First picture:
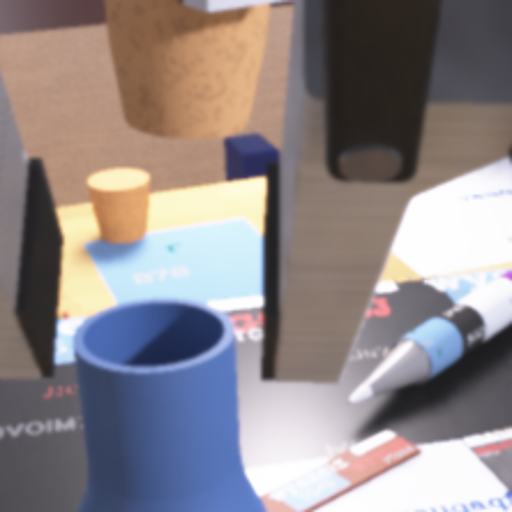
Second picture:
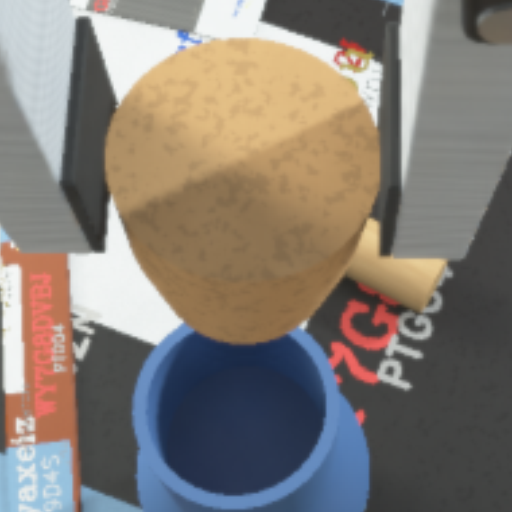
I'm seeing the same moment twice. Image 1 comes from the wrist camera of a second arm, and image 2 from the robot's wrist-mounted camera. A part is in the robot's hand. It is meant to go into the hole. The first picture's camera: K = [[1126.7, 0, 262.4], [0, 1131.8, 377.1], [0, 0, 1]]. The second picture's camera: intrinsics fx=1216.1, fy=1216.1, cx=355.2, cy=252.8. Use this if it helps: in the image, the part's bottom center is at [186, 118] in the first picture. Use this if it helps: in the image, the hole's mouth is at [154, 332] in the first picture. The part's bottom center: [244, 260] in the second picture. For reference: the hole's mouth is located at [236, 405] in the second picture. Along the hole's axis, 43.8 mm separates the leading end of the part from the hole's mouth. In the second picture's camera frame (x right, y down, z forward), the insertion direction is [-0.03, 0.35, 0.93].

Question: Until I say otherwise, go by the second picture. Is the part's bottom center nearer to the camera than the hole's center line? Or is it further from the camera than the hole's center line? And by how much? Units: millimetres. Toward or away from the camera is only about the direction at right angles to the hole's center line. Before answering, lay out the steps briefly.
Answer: The second picture: bottom at [244, 260], hole at [236, 405]
The first picture: bottom at [186, 118], hole at [154, 332]
Let g be the gap along the axis, d the offset away from the second picture's camera, and s the offset to the right in the second picture
s ≈ 5.5 mm
In the second picture it looks 17.9 mm out along the axis: 0.24 g + 0.97 d - 0.05 s = 17.9
In the first picture it looks 39.3 mm out along the axis: 0.89 g + 0.28 d - 0.35 s = 39.3
Solving: g = 43.8 mm, d = 7.9 mm
Answer: further, 7.9 mm

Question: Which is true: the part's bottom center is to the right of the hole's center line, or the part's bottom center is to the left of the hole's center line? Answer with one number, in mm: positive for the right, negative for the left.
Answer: +5.5

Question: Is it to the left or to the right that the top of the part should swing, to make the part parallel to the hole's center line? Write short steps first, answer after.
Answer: Bottom at [244, 260]
20 mm back along its center line: [244, 191]
If it were straight, that would be at [234, 199]
The difference has a component of 11.7 px to the right
At about 8.68 px/mm, that's 11.7 / 8.68 = 1.3 mm
Its top leans asin(1.3 / 20) = 4° that way, so its bottom points to the left
Answer: left

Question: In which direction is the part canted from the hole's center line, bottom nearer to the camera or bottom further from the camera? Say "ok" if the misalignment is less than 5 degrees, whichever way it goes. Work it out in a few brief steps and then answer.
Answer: If it were straight, the part would be seen about 21° from end-on
It's seen about 23° from end-on
Its top leans 23 - 21 = 2° further from the camera, so its bottom points nearer to the camera
Answer: ok

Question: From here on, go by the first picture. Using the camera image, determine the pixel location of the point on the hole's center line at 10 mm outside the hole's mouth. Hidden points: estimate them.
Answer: [150, 288]

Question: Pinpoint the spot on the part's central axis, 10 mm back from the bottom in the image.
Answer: [187, 65]

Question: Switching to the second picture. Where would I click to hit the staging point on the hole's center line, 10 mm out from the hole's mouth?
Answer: [232, 389]

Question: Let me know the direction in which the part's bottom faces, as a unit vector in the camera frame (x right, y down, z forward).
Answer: [-0.08, 0.40, 0.91]

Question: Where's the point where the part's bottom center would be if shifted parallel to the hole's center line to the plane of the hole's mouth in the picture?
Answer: [260, 353]

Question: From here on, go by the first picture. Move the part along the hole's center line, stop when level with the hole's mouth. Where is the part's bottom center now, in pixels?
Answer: [199, 327]

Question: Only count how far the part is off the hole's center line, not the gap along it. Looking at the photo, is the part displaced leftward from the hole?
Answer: No

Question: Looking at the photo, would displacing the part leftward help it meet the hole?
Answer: Yes
